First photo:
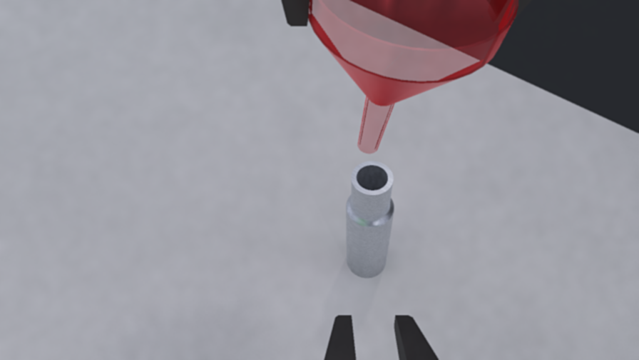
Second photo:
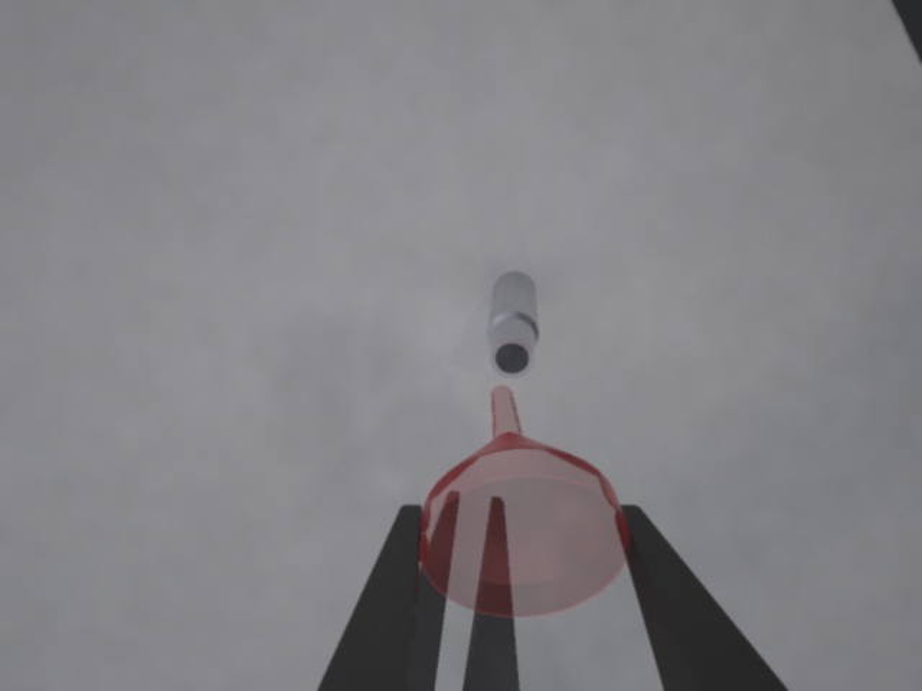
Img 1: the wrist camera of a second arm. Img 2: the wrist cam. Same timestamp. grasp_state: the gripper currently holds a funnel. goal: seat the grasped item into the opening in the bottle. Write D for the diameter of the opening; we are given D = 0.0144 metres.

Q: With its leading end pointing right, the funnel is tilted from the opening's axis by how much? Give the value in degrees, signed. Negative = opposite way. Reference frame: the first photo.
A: -8
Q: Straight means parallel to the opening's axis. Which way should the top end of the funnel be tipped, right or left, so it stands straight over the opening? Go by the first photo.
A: It should be tipped left.
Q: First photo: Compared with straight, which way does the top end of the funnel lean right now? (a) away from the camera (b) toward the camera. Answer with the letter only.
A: b
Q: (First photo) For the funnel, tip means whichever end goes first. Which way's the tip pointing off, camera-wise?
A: Away from the camera.
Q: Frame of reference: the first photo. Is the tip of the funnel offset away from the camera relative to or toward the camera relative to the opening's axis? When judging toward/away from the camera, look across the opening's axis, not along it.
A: toward
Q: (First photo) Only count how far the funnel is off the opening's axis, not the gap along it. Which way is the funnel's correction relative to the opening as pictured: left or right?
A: Right
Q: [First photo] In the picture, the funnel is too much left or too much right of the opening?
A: Too much left
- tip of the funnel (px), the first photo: (367, 145)
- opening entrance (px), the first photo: (372, 177)
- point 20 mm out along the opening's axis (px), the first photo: (374, 149)
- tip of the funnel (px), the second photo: (501, 394)
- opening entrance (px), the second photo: (512, 358)
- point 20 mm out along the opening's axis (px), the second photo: (511, 381)
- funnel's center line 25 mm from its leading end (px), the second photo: (507, 436)
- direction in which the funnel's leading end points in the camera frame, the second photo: [0.00, -0.48, 0.88]
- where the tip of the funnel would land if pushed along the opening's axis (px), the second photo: (503, 363)
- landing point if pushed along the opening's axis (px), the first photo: (365, 182)
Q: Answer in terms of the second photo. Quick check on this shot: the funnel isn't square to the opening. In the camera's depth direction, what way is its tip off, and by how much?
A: Toward the camera, 4°
